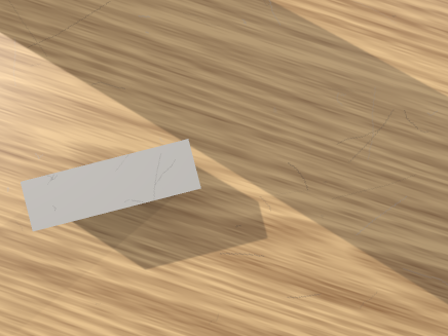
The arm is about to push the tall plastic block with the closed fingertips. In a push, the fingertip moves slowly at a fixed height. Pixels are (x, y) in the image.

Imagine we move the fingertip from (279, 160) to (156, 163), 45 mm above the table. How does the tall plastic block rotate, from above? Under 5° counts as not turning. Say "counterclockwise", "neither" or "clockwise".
counterclockwise
